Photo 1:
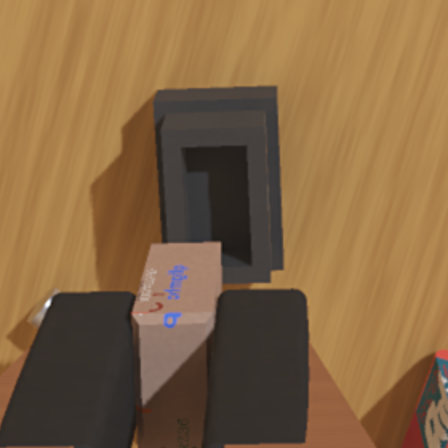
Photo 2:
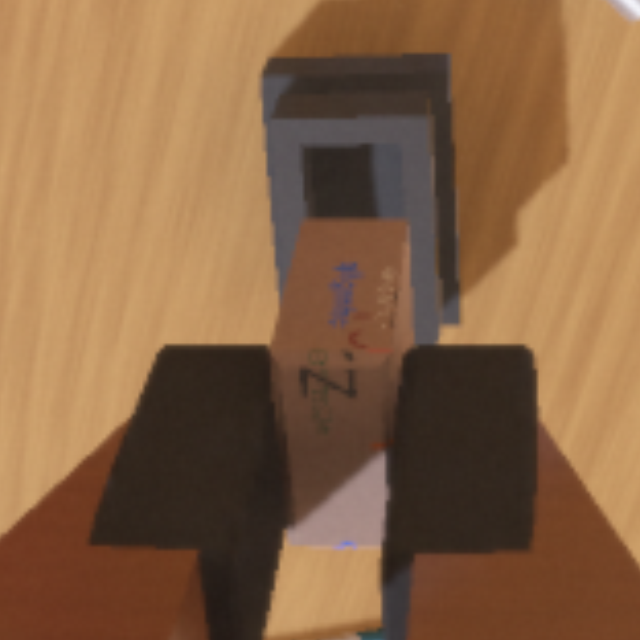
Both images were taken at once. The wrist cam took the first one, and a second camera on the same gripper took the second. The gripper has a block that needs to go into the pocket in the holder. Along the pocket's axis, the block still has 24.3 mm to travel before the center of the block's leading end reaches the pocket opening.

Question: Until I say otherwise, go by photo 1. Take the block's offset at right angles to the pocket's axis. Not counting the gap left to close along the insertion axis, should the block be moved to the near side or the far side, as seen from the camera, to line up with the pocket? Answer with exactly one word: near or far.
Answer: near
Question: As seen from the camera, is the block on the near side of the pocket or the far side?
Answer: far
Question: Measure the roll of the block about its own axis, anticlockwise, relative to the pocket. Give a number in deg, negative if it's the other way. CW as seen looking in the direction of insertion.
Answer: -1
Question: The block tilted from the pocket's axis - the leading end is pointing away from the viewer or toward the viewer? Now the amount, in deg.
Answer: away, 5°
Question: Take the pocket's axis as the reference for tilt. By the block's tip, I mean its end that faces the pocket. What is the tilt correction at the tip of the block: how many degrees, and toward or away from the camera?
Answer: 5° toward the camera
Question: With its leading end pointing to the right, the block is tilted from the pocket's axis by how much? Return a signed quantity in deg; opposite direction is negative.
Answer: 0
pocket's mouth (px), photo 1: (216, 207)
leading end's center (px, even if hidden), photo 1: (188, 309)
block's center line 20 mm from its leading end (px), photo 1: (176, 386)
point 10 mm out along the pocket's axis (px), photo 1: (213, 236)
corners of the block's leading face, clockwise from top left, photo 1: (158, 247), (214, 246), (218, 370), (163, 371)
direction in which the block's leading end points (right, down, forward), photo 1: [0.00, -0.11, 0.99]
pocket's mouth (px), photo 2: (356, 235)
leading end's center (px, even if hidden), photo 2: (361, 309)
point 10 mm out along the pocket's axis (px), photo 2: (348, 276)
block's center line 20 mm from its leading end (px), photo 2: (339, 441)
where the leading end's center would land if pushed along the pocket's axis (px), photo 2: (379, 202)
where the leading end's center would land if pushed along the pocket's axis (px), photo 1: (201, 229)
